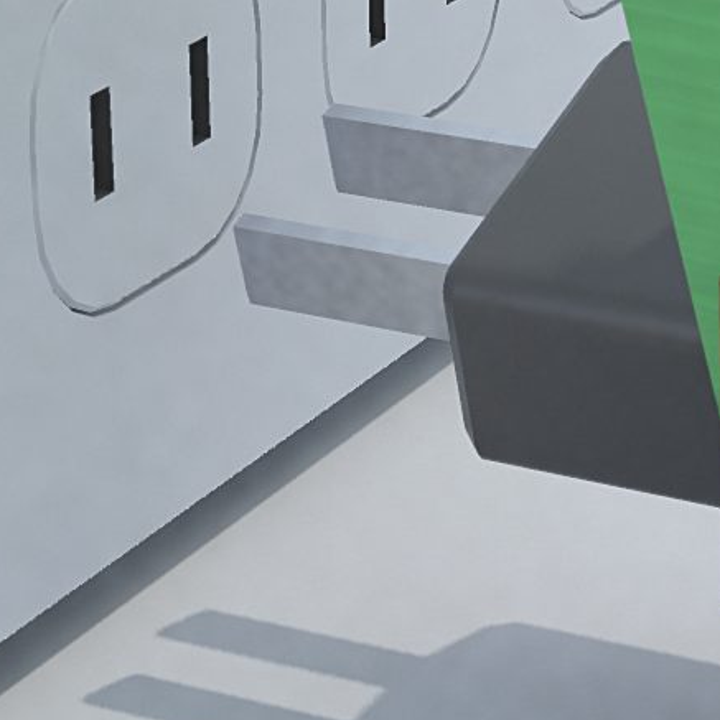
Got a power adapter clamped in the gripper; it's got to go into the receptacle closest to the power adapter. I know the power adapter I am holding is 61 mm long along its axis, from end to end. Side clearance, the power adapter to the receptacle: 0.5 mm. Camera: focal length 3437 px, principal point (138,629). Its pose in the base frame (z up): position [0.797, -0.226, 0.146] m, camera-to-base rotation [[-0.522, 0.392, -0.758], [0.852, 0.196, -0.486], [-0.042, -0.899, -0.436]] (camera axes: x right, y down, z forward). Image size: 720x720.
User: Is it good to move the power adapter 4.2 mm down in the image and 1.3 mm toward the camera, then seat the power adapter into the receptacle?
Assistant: No. That move goes the wrong way. Roll the power adapter 18° clockwise, as seen from its back end. Shift the power adapter 4.2 mm up in the image and 1.3 mm toward the camera. Then slide it straight in.
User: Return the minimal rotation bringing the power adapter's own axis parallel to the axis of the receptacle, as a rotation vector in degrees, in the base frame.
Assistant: [1, 0, 0]
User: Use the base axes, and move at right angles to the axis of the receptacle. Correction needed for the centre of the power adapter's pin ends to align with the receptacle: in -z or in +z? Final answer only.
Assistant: +z
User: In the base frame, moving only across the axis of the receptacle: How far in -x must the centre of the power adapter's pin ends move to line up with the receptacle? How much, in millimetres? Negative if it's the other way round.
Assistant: 0.3
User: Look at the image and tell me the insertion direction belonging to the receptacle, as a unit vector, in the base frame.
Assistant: [0.00, -1.00, 0.00]
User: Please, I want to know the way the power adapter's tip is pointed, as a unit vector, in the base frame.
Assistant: [0.00, -1.00, 0.01]
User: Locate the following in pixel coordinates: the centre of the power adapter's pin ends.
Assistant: (287,201)
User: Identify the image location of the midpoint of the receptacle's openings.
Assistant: (152,117)
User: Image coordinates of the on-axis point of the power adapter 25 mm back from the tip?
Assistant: (634,260)
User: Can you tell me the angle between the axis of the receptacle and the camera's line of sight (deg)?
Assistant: 60°
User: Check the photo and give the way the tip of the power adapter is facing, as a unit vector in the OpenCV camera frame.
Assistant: [-0.85, -0.21, 0.48]
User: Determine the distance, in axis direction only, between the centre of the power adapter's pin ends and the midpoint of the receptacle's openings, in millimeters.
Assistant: 10.5 mm
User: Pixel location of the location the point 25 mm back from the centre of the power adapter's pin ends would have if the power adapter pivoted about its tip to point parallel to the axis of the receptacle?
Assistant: (634,255)
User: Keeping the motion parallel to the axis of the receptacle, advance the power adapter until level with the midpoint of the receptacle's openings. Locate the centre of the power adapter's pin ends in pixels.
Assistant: (152,180)
